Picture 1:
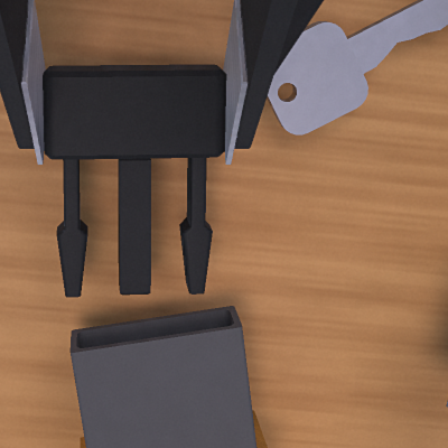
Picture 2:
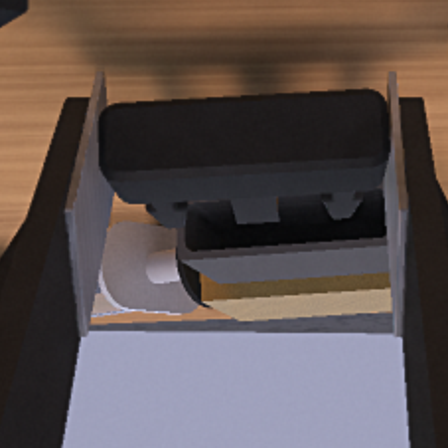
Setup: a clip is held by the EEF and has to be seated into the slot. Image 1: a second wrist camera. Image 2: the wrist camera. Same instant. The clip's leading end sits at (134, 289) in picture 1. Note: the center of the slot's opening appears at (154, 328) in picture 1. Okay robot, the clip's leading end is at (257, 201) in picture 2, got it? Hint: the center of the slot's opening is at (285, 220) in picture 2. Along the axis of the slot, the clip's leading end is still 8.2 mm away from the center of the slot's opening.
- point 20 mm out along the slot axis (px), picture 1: (141, 234)
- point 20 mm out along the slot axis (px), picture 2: (263, 196)
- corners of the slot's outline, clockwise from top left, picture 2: (183, 203), (386, 187), (390, 237), (185, 252)
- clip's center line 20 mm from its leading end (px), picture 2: (251, 174)
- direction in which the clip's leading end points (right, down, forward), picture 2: [0.00, 0.26, 0.97]
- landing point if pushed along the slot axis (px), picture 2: (266, 210)
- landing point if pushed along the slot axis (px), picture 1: (139, 327)

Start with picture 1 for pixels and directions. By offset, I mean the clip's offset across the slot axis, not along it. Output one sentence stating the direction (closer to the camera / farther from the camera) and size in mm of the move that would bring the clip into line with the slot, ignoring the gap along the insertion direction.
Move it 1.7 mm closer to the camera.

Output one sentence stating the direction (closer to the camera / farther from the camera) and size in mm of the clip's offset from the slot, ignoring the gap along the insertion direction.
The clip is 1.7 mm farther from the camera.

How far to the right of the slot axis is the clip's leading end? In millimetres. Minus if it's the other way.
-2.9

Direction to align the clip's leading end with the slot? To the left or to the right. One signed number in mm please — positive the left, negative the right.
-2.9

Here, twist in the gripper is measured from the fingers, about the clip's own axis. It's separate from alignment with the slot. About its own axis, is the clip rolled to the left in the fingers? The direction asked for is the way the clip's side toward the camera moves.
no

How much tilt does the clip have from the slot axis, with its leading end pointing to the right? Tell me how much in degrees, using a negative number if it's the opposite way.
-8

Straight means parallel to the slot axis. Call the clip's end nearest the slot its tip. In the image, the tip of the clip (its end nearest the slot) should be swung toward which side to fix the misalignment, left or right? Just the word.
right

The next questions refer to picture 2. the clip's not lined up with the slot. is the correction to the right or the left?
to the right

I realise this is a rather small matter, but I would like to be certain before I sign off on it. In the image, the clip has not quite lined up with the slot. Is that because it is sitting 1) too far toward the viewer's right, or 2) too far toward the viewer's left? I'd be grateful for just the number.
2
